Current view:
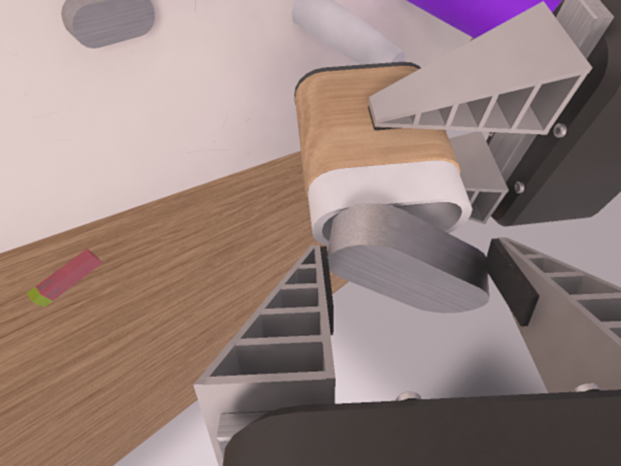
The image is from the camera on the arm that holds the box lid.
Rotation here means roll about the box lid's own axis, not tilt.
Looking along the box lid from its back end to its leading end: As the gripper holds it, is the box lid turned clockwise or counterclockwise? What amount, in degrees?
Clockwise, 31°

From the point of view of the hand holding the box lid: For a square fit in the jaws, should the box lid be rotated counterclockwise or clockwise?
Counterclockwise

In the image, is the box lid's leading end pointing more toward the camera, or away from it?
Away
